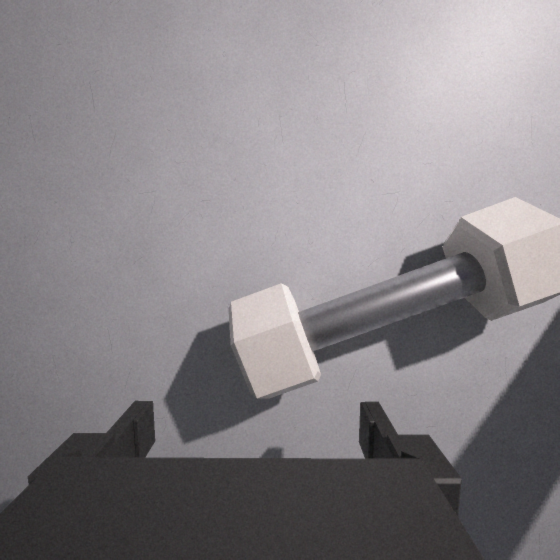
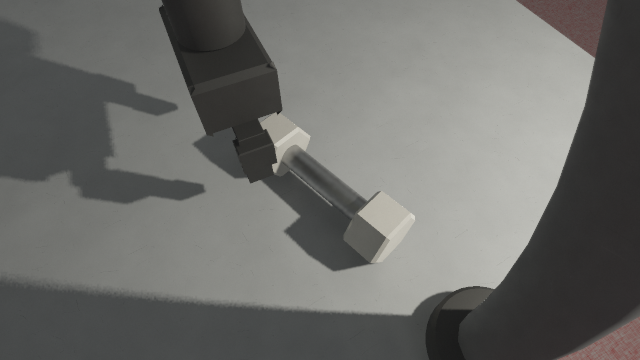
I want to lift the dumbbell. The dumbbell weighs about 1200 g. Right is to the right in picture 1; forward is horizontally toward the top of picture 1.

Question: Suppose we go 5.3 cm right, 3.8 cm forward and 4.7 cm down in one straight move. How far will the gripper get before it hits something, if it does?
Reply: About 6.1 cm
